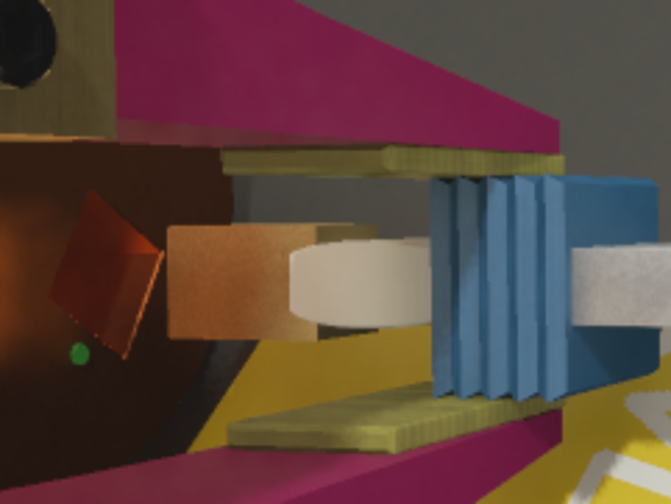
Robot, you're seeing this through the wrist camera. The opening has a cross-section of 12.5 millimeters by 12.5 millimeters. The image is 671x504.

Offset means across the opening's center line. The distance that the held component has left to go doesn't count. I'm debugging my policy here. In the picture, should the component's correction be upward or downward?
Upward
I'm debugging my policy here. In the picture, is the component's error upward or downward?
Downward
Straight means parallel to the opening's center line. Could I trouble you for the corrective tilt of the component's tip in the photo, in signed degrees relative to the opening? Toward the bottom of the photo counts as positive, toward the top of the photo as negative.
+2°
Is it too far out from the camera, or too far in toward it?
Too far out from the camera, 1.8 mm.
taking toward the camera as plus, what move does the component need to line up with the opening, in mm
+1.8 mm
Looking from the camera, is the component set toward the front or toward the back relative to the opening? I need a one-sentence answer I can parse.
It is set toward the back.
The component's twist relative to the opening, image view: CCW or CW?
CCW
